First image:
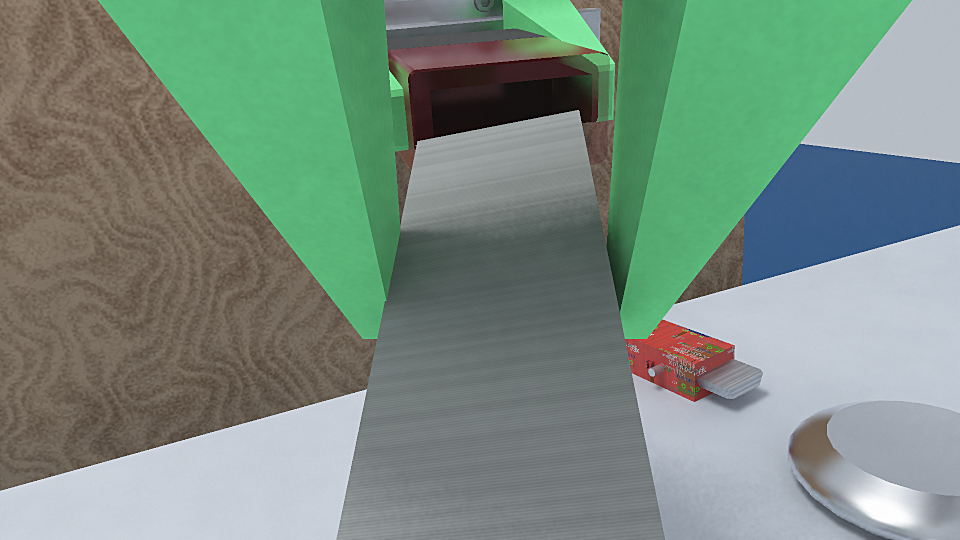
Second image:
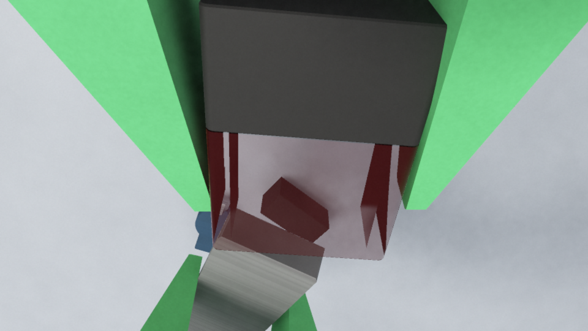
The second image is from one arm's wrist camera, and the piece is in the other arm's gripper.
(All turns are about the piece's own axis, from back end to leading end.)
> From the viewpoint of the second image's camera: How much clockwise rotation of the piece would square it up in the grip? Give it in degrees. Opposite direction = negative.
-11
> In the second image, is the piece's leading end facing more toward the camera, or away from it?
Toward
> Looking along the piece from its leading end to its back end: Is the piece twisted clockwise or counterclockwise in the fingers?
Clockwise
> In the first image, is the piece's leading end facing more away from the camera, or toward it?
Away
